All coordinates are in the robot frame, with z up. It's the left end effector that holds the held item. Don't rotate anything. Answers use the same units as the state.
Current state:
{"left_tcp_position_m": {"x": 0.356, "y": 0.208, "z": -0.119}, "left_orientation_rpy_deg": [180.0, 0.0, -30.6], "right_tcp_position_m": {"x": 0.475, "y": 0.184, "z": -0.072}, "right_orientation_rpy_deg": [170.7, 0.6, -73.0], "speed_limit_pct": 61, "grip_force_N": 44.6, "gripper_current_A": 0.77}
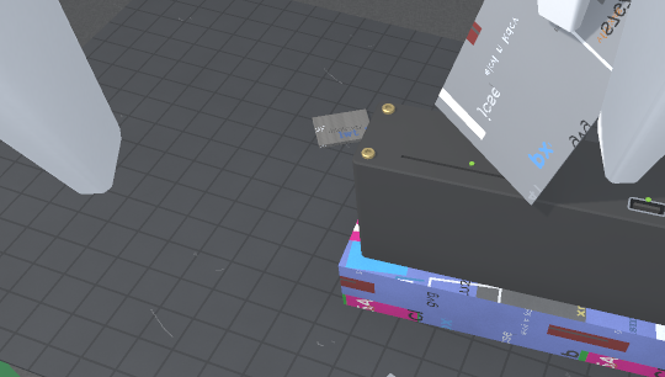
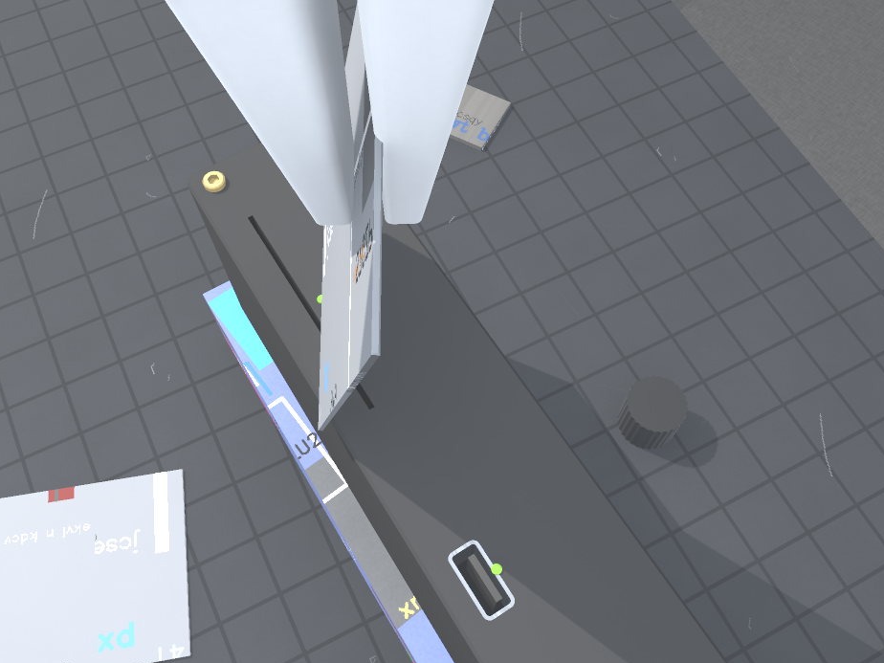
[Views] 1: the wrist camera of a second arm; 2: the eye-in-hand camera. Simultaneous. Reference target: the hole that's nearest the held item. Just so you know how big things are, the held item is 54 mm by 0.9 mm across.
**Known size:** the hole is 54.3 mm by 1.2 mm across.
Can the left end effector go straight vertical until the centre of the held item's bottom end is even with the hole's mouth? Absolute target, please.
{"x": 0.356, "y": 0.208, "z": -0.126}
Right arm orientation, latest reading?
[170.7, 0.6, -73.0]
